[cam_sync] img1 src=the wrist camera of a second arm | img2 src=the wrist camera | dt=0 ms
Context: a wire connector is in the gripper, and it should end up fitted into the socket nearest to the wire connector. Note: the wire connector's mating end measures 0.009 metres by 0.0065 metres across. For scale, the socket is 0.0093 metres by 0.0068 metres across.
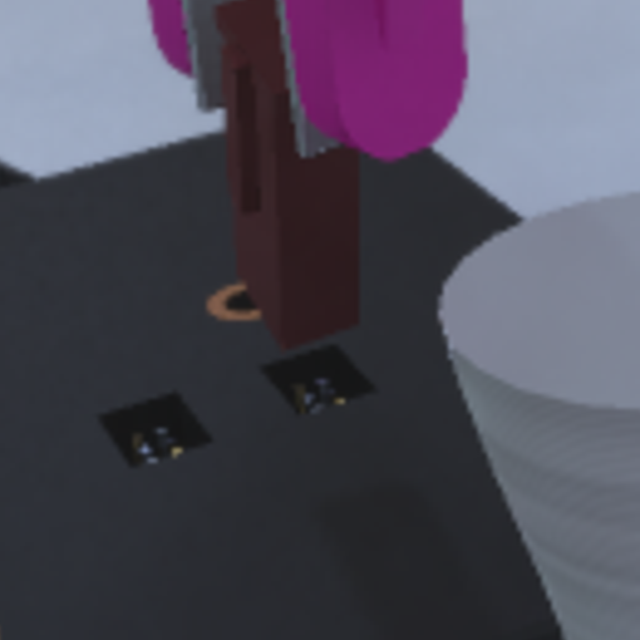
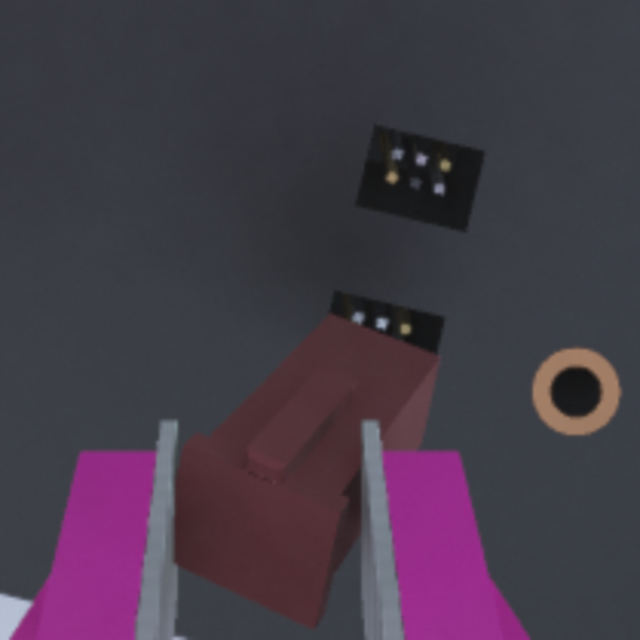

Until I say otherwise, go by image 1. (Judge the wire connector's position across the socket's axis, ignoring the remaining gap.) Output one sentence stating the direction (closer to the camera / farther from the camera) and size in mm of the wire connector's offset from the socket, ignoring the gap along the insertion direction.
The wire connector is 1.4 mm closer to the camera.
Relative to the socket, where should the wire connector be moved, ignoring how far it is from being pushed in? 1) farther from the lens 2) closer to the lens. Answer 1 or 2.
1
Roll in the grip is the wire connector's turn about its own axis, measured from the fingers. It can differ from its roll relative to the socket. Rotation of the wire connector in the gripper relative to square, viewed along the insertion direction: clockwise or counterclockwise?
Clockwise
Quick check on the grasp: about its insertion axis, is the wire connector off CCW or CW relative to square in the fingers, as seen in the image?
CW
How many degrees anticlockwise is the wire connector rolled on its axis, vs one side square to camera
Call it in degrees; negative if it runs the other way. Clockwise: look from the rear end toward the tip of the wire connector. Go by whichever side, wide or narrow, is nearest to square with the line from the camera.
23
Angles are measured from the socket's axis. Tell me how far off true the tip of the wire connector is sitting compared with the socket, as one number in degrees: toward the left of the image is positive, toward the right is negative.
4°
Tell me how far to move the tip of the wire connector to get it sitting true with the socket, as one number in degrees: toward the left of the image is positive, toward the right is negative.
-4°
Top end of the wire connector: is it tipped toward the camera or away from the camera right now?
toward
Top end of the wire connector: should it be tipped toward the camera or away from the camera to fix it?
away
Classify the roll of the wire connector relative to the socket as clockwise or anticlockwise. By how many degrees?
Anticlockwise, 1°
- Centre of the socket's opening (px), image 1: [317, 378]
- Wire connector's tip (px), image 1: [297, 302]
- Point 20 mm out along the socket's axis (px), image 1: [285, 150]
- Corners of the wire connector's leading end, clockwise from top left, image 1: [236, 276], [311, 251], [359, 327], [282, 354]
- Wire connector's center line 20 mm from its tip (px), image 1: [291, 114]
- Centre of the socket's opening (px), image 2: [380, 344]
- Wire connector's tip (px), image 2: [376, 375]
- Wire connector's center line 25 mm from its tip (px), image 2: [262, 517]
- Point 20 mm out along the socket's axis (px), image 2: [399, 486]
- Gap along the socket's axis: 7.7 mm
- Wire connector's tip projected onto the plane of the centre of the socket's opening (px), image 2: [370, 327]
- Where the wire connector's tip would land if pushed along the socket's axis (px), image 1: [309, 388]
